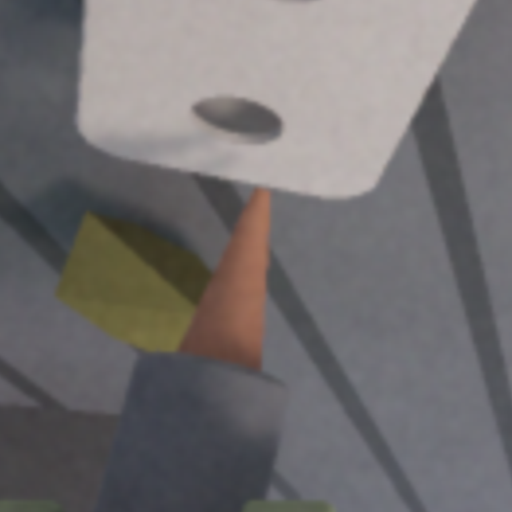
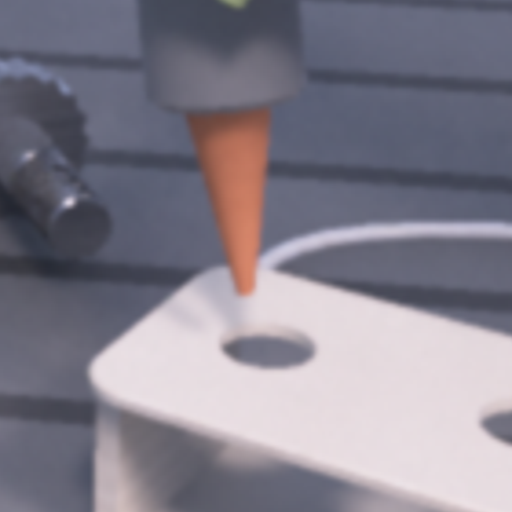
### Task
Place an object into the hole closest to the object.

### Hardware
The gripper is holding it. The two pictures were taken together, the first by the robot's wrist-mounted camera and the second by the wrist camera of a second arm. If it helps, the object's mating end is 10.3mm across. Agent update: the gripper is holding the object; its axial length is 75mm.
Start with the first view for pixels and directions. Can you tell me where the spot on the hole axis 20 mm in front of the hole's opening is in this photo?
(218, 267)

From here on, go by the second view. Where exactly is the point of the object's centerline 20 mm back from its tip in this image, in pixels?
(229, 123)

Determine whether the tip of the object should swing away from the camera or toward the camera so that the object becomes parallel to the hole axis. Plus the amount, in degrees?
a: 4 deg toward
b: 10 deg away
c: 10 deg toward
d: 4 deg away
b

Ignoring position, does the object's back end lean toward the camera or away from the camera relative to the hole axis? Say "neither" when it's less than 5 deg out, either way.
away

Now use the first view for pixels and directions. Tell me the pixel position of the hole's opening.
(237, 121)

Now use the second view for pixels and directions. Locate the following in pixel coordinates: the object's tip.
(245, 293)

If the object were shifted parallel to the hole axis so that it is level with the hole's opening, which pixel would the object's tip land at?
(242, 357)

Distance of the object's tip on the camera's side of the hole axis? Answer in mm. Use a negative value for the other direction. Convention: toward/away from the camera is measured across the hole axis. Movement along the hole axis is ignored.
3.2

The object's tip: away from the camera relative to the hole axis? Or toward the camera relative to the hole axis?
toward

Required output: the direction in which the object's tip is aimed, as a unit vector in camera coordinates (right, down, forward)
[0.11, 0.98, 0.13]

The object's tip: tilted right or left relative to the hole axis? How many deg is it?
right, 8 deg

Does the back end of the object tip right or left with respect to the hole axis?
left

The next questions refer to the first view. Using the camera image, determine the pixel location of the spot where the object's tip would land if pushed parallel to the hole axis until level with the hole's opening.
(269, 133)

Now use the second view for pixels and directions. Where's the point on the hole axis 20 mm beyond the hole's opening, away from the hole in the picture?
(275, 190)

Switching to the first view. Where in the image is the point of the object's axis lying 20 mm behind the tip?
(223, 345)

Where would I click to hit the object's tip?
(262, 191)

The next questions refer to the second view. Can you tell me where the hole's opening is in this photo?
(267, 345)
